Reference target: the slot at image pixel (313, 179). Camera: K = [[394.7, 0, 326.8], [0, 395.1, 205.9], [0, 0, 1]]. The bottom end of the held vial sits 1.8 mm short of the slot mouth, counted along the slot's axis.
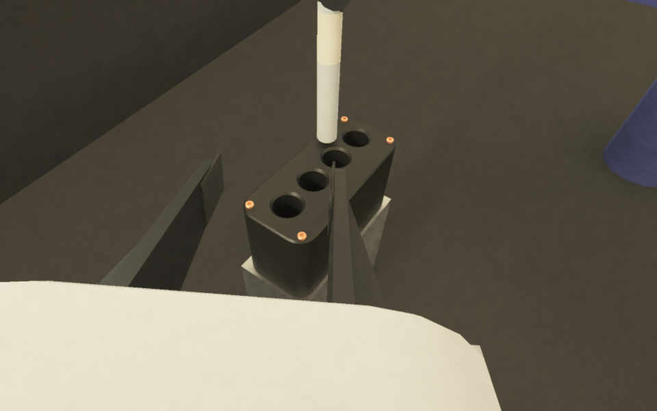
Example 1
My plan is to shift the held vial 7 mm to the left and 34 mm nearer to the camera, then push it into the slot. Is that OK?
No. Tilt the held vial's tail end 4° nearer to the camera, pivoting on its tip. Then make that move, and guide it straight in.
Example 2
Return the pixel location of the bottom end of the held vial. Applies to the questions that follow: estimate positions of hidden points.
[326, 137]
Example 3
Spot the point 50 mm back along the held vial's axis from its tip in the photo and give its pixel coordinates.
[328, 58]
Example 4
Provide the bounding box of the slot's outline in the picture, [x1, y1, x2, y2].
[298, 169, 327, 189]
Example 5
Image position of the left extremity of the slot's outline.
[298, 178]
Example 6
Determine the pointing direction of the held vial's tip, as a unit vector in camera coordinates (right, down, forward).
[-0.02, 0.70, 0.71]
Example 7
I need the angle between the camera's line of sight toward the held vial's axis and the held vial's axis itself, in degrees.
54°
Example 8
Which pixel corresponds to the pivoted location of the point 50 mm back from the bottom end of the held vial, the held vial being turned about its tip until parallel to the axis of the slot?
[331, 61]
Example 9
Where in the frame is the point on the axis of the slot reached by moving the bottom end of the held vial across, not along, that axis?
[313, 177]
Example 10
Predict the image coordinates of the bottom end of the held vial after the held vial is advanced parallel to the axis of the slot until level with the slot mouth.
[326, 140]
